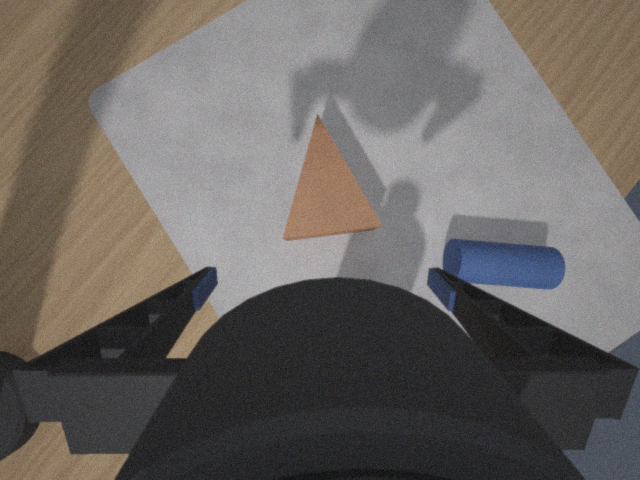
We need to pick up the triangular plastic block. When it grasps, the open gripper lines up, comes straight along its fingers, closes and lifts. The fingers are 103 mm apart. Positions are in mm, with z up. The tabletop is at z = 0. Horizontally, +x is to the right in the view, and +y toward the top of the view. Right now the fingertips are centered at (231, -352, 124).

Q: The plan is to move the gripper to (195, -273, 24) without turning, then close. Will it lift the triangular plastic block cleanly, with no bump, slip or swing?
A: No.

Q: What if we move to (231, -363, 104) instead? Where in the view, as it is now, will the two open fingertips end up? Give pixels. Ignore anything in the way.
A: (228, 293) and (414, 293)

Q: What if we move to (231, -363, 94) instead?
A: (232, 291) and (409, 291)

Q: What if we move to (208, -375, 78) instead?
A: (202, 306) and (366, 307)

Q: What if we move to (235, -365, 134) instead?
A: (219, 306) and (445, 306)

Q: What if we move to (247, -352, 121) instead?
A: (253, 274) and (458, 275)

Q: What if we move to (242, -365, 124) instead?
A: (240, 301) and (450, 301)

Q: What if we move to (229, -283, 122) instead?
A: (217, 136) and (421, 138)

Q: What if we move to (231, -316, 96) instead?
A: (233, 210) and (408, 211)
